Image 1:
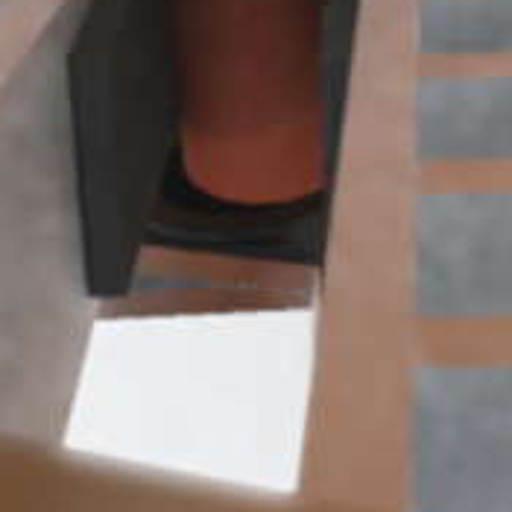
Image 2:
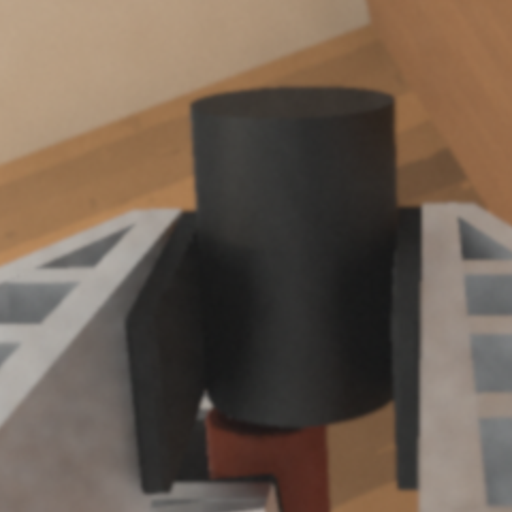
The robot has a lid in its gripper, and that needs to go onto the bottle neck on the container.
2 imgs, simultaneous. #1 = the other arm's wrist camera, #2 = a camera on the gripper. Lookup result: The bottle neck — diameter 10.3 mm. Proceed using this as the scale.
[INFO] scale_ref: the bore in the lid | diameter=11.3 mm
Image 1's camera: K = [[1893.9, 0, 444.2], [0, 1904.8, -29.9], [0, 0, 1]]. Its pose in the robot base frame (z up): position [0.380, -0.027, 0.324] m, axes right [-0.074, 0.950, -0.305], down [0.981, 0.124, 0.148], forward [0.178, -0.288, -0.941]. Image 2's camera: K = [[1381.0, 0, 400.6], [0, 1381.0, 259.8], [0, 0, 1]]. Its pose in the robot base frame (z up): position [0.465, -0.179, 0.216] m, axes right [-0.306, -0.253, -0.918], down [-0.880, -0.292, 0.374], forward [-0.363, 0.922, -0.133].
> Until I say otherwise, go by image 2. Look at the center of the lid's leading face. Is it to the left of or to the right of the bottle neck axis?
Right

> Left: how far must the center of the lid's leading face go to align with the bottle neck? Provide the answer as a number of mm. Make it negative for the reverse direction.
3.3

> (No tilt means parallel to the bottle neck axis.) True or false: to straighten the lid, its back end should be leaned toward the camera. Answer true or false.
true

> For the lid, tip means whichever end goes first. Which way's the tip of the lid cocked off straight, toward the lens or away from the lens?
Toward

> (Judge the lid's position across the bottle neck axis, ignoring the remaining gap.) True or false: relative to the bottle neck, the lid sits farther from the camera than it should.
False

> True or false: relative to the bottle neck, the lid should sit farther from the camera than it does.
True
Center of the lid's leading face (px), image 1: [239, 166]
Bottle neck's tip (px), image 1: [266, 159]
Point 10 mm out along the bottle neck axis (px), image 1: [276, 289]
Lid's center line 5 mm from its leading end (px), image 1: [247, 230]
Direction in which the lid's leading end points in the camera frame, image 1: [-0.06, -0.89, -0.45]
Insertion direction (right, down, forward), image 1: [-0.02, -0.89, -0.45]
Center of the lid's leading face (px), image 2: [304, 391]
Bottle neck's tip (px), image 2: [266, 411]
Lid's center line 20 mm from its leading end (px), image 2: [295, 155]
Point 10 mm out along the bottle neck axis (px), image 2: [259, 300]
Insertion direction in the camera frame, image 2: [0.02, 0.95, 0.31]
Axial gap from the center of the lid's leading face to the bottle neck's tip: 2.8 mm
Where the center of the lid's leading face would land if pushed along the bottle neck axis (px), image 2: [305, 422]
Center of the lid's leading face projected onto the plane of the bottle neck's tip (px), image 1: [236, 129]
